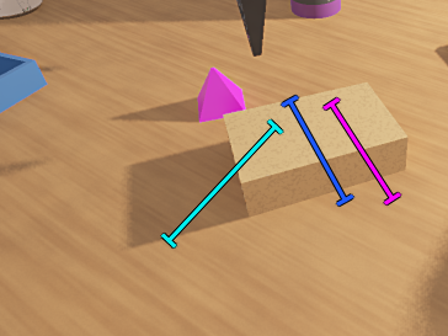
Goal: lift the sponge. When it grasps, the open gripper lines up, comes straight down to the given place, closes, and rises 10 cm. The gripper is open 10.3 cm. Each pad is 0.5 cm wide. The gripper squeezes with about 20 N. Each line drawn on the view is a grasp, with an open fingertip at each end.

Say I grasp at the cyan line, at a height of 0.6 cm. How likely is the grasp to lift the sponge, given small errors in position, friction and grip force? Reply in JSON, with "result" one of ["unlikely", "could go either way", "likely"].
{"result": "unlikely"}
